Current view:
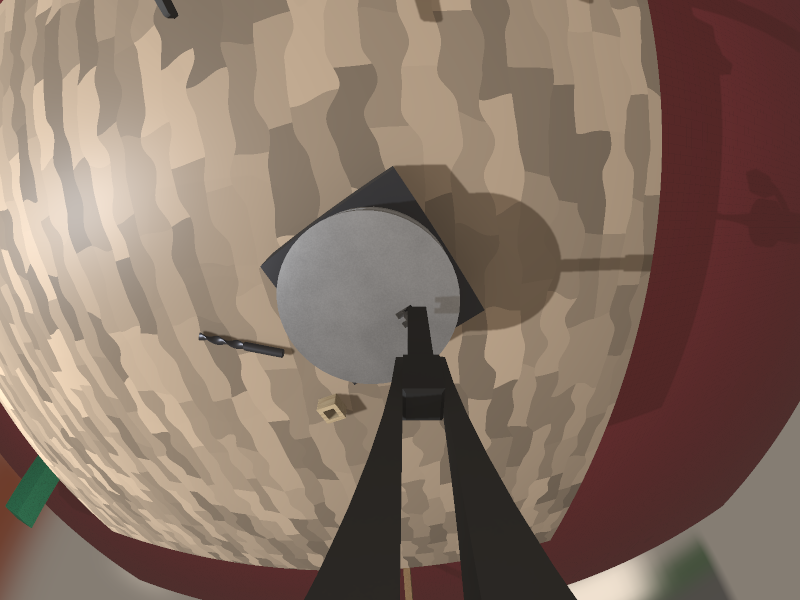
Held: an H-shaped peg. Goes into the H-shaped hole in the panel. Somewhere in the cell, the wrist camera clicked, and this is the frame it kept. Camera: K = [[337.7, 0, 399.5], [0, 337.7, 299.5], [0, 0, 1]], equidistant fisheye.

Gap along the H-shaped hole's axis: 0.010 m
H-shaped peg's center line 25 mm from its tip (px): [418, 339]
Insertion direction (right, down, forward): [0.01, -0.34, 0.94]
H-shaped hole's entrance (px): [408, 316]
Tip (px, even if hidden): [416, 314]
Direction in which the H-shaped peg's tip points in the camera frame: [0.02, -0.35, 0.94]
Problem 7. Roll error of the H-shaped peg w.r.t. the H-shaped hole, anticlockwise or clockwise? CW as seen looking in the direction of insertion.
Clockwise
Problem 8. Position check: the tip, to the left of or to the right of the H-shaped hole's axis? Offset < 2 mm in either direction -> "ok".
Right
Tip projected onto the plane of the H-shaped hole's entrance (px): [415, 306]
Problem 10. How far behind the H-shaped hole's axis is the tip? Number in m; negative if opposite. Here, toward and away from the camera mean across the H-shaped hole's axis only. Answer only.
-0.005
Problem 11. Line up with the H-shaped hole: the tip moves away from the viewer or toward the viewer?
Away
